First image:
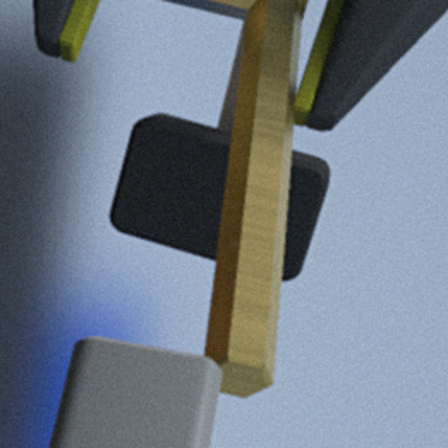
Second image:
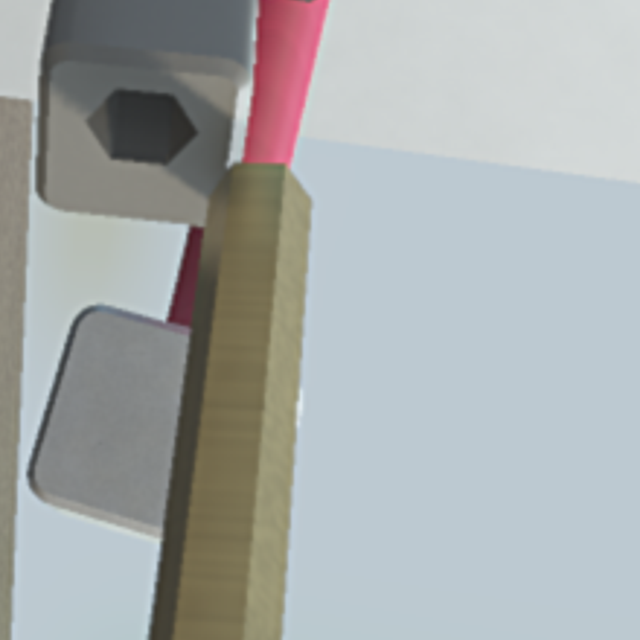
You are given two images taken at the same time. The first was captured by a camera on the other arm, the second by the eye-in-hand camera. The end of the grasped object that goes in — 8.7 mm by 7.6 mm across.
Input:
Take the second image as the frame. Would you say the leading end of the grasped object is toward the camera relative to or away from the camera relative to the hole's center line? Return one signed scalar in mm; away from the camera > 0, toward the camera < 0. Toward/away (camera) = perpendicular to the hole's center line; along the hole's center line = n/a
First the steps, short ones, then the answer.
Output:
The second image: tip at [260, 194], hole at [141, 127]
The first image: tip at [237, 380], hole at [146, 390]
Let g be the gap along the axis, d the offset away from the second image's camera, and s the offset to the right in the second image
s ≈ 10.4 mm
In the second image it looks 4.4 mm out along the axis: 0.69 g + 0.72 d - 0.03 s = 4.4
In the first image it looks 3.4 mm out along the axis: 0.89 g + 0.46 d + 0.01 s = 3.4
Solving: g = 0.6 mm, d = 5.9 mm
Answer: 5.9
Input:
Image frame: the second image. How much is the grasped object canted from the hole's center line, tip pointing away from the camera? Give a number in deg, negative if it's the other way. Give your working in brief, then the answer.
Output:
Tip at [260, 194]
30 mm back along its center line: [234, 450]
If it were straight, that would be at [244, 487]
The difference has a component of 32.4 px toward the camera
At about 8.26 px/mm, that's 32.4 / 8.26 = 3.9 mm
Its tail end leans asin(3.9 / 30) = 7° that way, so its tip points away from the camera
Answer: 7
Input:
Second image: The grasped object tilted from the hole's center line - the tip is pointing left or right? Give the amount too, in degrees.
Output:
2° right
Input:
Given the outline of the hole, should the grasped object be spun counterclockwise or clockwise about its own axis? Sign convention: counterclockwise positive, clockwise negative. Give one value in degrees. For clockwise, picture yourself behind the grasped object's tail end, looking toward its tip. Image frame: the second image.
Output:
-8
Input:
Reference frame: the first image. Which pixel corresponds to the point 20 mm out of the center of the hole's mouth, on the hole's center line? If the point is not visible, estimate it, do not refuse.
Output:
[173, 258]
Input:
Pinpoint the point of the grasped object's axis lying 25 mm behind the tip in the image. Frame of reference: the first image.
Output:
[253, 226]
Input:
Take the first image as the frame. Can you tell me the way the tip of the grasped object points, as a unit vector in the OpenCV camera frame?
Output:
[-0.17, 0.77, -0.62]
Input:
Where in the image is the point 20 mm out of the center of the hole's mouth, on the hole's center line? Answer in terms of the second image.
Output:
[119, 309]
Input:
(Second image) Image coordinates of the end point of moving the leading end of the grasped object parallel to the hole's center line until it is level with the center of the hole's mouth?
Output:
[261, 189]
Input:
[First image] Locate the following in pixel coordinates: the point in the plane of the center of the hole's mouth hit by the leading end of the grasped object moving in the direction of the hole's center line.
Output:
[236, 384]
